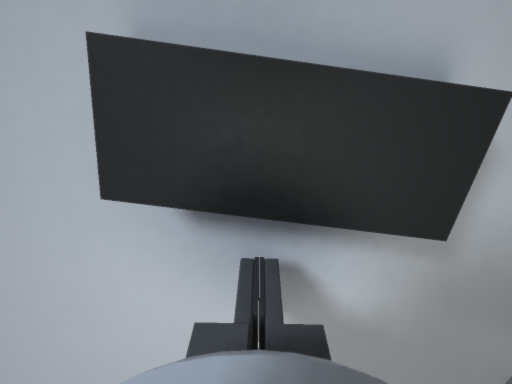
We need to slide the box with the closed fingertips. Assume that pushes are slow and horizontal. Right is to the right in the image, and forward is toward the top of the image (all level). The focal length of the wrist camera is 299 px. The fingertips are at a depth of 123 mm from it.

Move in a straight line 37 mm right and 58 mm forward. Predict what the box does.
It slides, and turns counterclockwise by about 35° (seen from above).

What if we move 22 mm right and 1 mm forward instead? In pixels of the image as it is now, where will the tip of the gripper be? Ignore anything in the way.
[312, 276]
